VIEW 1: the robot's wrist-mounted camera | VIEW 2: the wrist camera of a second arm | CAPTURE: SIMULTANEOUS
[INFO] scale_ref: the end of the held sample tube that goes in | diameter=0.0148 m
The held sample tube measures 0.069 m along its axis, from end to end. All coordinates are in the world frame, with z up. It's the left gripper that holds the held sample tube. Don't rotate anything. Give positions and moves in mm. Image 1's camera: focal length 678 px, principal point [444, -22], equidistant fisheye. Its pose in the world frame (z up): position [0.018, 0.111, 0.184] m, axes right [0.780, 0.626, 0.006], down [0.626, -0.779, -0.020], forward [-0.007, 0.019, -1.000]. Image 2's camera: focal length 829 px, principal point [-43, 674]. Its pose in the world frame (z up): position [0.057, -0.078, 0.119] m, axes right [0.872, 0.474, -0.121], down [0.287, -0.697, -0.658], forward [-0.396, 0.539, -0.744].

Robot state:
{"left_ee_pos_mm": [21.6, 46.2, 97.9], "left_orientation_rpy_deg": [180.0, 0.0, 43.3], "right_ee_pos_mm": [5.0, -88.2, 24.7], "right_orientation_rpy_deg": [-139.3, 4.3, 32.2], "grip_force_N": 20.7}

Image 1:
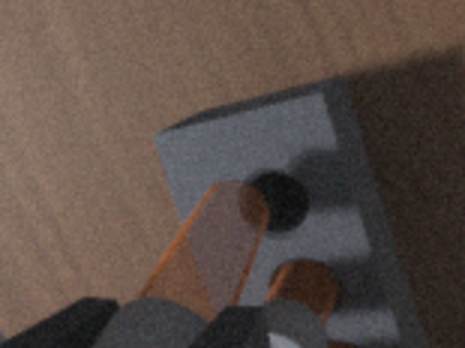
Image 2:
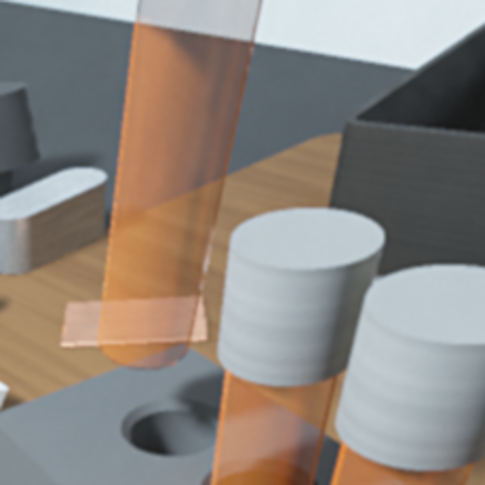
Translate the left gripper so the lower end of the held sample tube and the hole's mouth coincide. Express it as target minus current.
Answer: [5.9, 1.0, -14.2]
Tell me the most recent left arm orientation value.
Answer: [180.0, 0.0, 43.3]
